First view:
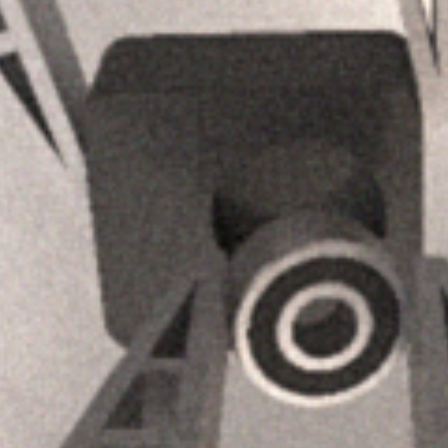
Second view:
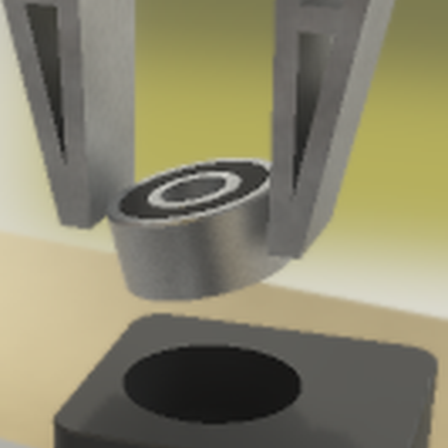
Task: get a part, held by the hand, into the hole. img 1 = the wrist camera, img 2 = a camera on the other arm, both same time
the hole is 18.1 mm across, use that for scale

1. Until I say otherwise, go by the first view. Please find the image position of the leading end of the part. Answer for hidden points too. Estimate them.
(307, 293)
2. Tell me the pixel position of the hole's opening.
(299, 219)
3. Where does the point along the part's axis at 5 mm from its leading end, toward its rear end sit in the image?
(318, 316)
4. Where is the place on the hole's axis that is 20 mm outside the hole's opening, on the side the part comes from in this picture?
(295, 317)
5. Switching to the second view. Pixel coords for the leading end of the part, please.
(211, 264)
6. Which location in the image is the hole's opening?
(212, 382)
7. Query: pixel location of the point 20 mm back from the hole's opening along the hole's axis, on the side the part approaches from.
(215, 185)
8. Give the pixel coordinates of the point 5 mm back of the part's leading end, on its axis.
(199, 214)
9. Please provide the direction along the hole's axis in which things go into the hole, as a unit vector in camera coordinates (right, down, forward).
[-0.04, 0.83, 0.56]
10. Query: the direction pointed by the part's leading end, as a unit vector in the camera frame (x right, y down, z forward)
[0.20, 0.81, 0.55]
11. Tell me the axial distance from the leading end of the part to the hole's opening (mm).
11.5
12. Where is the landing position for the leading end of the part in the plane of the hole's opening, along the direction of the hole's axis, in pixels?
(209, 371)
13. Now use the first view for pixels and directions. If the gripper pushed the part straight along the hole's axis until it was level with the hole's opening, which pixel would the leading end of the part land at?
(309, 239)
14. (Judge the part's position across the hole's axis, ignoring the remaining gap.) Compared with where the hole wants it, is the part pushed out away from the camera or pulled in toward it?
Pushed out
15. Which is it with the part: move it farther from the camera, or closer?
Move it closer to the camera, 2.2 mm.
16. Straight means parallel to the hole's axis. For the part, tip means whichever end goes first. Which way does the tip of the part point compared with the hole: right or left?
Left
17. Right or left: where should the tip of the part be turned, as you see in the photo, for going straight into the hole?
right
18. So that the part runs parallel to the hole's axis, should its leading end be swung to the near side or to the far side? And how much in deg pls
4° to the near side
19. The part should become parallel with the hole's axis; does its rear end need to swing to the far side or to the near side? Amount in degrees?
4° to the far side
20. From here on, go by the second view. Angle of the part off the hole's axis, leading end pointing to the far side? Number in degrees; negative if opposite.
0
